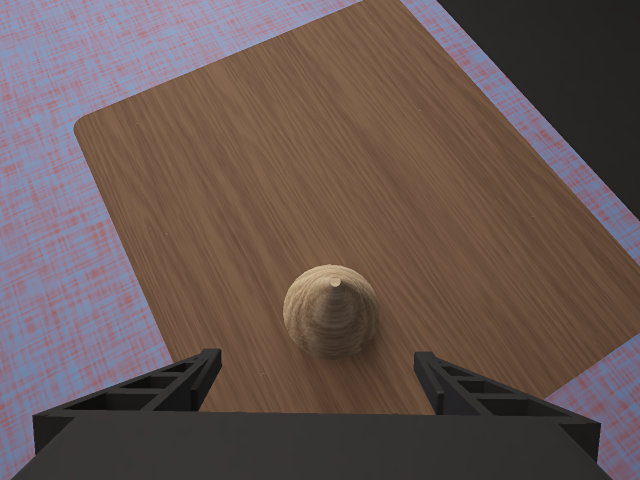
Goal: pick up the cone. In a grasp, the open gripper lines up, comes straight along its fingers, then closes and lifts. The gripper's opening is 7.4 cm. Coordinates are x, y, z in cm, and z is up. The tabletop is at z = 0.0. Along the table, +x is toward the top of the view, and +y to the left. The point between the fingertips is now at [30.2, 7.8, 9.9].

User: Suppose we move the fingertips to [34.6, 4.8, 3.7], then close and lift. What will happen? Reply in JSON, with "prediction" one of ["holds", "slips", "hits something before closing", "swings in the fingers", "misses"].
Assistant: {"prediction": "holds"}
